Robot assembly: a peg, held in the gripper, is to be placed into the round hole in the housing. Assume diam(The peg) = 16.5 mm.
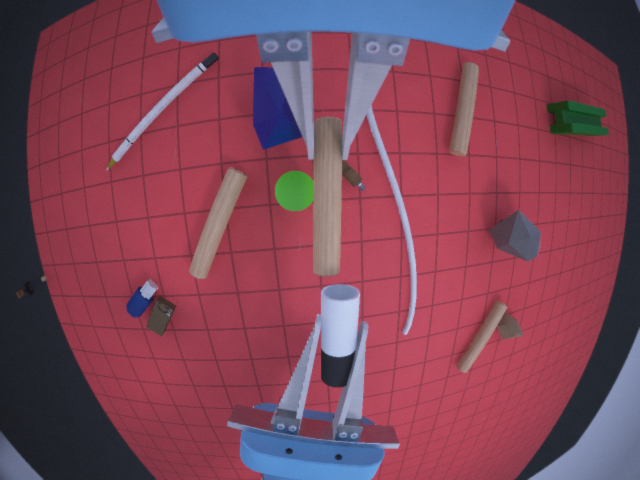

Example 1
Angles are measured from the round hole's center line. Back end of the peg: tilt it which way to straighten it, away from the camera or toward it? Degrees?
Toward the camera, 6.0°
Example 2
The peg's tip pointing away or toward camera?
toward
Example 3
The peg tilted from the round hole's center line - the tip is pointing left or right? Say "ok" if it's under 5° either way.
ok
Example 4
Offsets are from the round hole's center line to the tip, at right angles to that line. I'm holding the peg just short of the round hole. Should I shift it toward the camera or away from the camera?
I should shift it toward the camera.
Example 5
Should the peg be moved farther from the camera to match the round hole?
No
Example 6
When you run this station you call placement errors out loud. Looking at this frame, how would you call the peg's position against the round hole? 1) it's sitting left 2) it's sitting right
1
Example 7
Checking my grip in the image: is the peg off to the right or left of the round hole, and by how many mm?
Left, 8.7 mm
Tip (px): x=326, y=273
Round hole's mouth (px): x=340, y=292
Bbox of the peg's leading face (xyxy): [314, 270, 337, 276]
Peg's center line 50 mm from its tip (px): x=327, y=190
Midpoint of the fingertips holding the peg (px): x=327, y=154
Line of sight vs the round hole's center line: 63.6°
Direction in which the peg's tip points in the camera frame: [-0.01, 0.99, 0.15]
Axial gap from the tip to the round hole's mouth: 6.2 mm
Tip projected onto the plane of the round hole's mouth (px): x=326, y=282
